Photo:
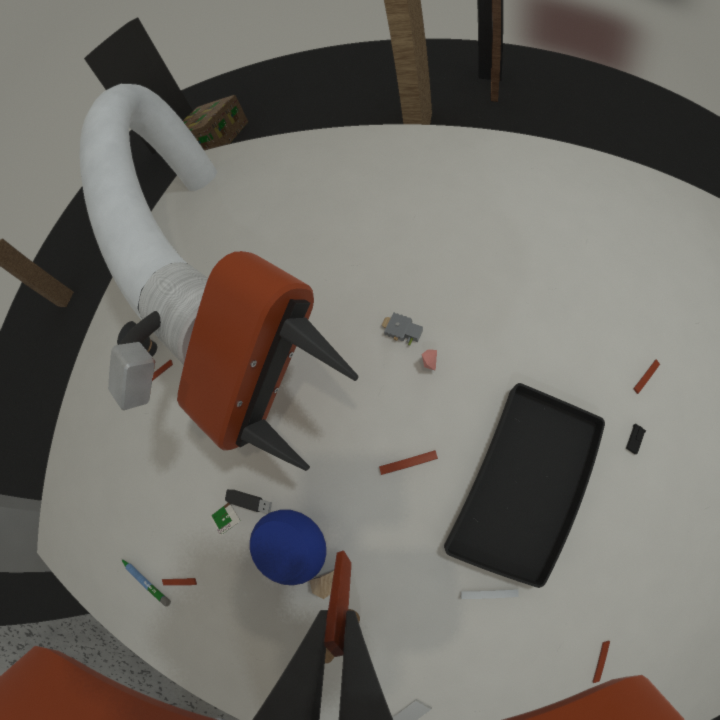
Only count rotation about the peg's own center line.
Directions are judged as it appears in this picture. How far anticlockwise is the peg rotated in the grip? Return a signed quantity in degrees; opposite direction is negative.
25
